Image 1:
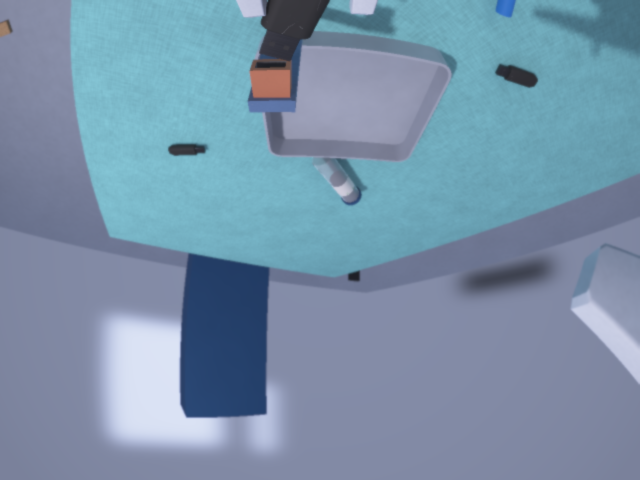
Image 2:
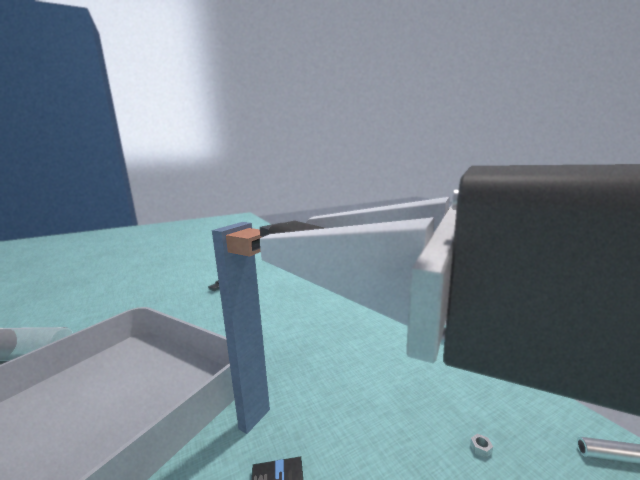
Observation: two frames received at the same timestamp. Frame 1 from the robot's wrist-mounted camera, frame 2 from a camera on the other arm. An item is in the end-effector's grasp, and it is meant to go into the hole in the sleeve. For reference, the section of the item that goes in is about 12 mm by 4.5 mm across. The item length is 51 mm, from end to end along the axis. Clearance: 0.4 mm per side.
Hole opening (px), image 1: [270, 64]
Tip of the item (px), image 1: [275, 54]
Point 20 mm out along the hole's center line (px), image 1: [268, 23]
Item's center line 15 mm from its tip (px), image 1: [288, 22]
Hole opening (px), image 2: [260, 243]
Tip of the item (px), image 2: [270, 229]
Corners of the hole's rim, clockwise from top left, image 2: [251, 241], [268, 235], [269, 244], [252, 251]
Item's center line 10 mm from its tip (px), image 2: [282, 232]
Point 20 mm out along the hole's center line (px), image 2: [292, 248]
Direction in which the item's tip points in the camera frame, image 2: [-0.62, -0.18, 0.76]
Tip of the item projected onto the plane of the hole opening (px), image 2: [254, 227]
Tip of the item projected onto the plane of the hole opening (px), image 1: [276, 76]
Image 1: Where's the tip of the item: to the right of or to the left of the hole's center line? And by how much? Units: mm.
1.9 mm right
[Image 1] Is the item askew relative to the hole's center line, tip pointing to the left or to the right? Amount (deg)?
19.4° left
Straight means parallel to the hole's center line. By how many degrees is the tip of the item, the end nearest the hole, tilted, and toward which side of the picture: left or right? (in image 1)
19.4° to the left
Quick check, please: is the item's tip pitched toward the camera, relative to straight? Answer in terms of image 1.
No
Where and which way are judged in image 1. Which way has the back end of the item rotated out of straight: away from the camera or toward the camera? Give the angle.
Toward the camera, 3.7°
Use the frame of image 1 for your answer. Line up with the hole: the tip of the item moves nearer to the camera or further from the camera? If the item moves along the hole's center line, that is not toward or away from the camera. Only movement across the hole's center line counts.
Further
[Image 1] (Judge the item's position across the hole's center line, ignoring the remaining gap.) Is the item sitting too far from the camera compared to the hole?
No
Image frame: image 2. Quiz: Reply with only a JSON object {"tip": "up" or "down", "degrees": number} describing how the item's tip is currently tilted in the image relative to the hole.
{"tip": "up", "degrees": 5.9}
